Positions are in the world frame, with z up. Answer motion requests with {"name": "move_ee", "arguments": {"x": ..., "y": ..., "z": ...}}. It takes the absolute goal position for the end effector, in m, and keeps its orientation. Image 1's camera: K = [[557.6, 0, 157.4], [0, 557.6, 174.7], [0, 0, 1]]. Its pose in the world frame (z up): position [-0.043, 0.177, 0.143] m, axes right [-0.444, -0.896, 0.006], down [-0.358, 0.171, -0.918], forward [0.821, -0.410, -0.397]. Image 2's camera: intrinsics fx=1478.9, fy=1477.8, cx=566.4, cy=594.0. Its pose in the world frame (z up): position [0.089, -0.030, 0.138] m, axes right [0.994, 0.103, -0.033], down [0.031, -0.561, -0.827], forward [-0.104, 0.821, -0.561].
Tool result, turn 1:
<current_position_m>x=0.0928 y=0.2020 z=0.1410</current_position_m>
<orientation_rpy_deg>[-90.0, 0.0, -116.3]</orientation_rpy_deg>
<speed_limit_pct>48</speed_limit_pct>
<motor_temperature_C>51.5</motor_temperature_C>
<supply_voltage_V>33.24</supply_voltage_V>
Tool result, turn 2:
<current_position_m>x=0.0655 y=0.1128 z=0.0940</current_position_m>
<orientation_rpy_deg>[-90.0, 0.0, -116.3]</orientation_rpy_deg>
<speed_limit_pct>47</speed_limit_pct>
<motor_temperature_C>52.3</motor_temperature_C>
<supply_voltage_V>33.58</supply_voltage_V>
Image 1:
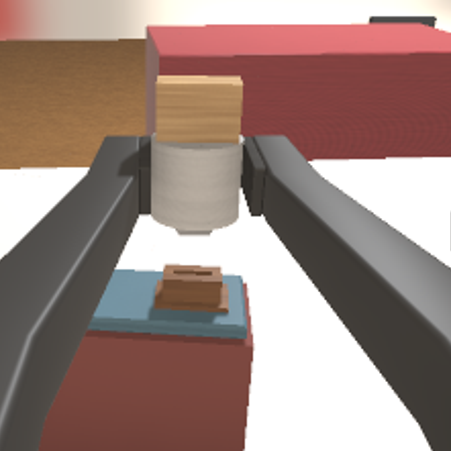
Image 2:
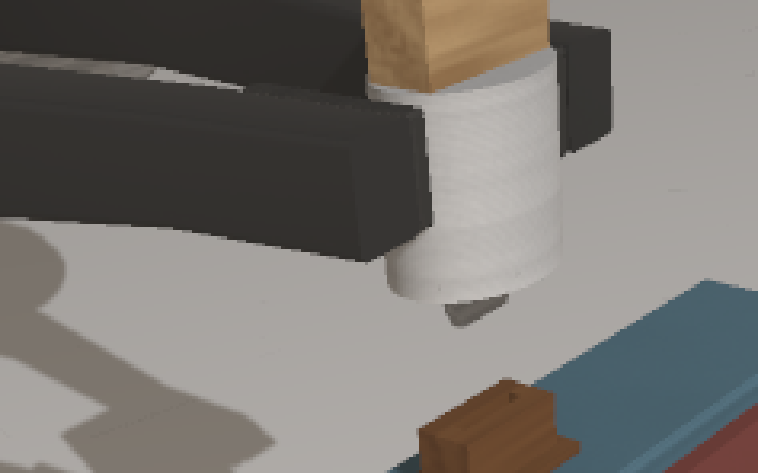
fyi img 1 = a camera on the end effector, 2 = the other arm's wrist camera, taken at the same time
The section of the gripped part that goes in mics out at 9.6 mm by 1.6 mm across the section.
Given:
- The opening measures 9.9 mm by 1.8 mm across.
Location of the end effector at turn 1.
x=0.0928 y=0.2020 z=0.1410
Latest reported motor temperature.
52.3 C
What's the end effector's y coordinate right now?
0.1128 m
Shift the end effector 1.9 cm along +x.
{"name": "move_ee", "arguments": {"x": 0.0845, "y": 0.1128, "z": 0.0940}}
